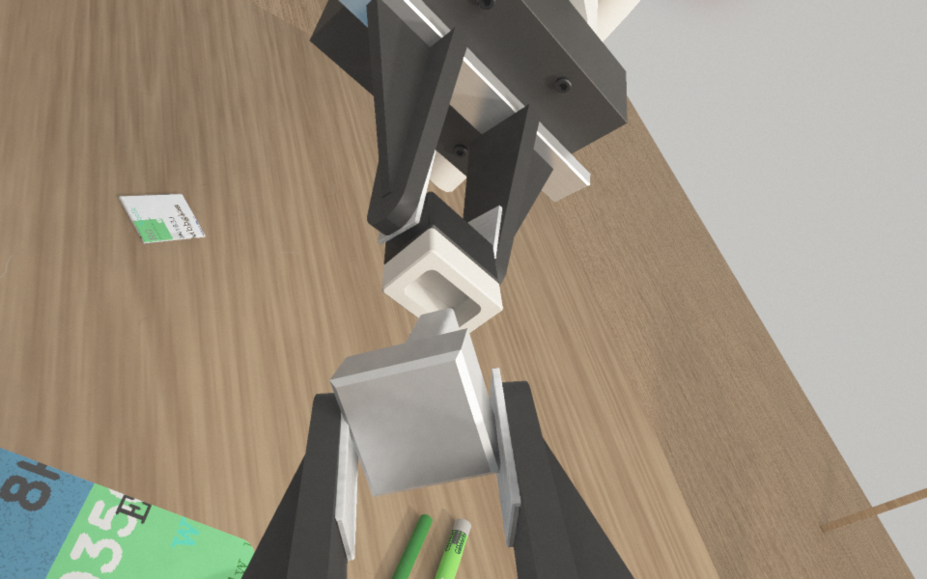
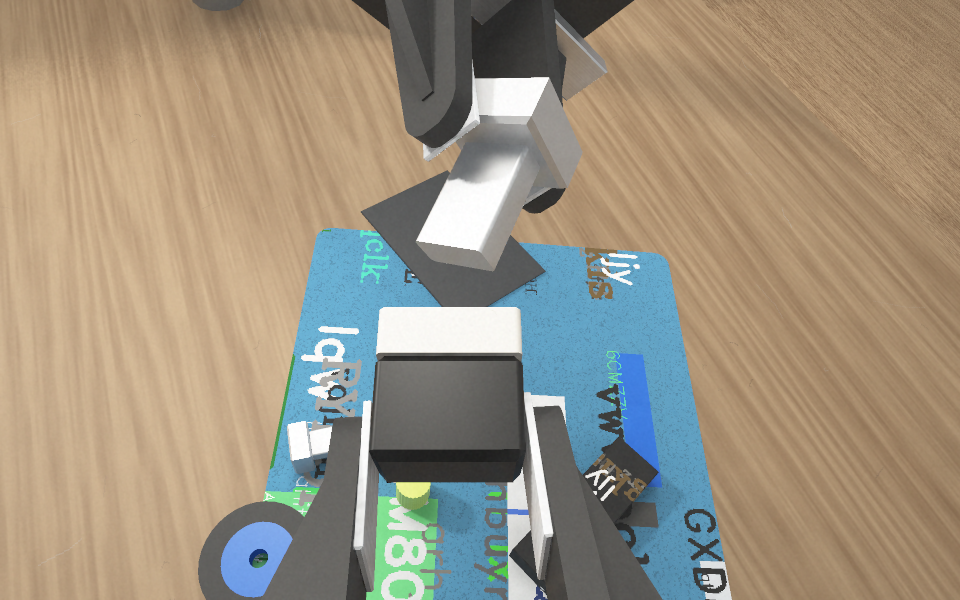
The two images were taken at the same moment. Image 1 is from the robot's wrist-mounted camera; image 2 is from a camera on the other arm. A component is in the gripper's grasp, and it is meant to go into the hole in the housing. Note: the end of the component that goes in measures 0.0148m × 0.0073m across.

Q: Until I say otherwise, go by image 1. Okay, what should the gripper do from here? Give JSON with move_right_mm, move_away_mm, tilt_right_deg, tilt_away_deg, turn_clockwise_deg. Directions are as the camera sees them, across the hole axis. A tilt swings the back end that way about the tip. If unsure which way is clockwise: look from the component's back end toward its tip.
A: {"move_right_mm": -0.1, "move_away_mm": 0.5, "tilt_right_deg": 9, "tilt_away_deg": 23, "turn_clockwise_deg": -25}
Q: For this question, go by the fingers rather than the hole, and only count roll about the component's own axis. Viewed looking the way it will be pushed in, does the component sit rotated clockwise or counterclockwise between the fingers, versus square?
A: counterclockwise
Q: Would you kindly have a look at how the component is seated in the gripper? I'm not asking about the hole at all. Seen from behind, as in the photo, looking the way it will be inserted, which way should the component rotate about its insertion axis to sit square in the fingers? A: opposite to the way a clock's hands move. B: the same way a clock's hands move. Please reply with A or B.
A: B
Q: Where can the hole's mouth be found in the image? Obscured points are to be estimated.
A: (443, 300)
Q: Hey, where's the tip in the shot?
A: (445, 345)
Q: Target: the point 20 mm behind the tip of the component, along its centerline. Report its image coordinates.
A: (429, 388)
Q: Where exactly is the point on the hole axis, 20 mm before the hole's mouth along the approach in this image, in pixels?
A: (446, 367)
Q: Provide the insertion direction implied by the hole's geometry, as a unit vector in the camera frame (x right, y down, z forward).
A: [-0.05, -0.63, 0.77]
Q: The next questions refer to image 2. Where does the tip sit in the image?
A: (454, 256)
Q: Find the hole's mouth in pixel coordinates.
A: (451, 327)
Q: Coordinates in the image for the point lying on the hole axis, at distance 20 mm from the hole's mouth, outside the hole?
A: (453, 231)
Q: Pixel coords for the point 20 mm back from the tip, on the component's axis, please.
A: (495, 168)
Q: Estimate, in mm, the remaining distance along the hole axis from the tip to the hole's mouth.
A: 14.4 mm
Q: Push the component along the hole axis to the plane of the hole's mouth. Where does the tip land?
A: (453, 326)
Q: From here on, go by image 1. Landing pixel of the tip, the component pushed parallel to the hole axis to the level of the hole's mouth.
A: (443, 298)
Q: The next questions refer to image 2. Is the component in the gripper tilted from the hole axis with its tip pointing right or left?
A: left
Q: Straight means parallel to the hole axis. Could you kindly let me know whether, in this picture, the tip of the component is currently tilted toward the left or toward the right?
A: The tip is tilted toward the left.
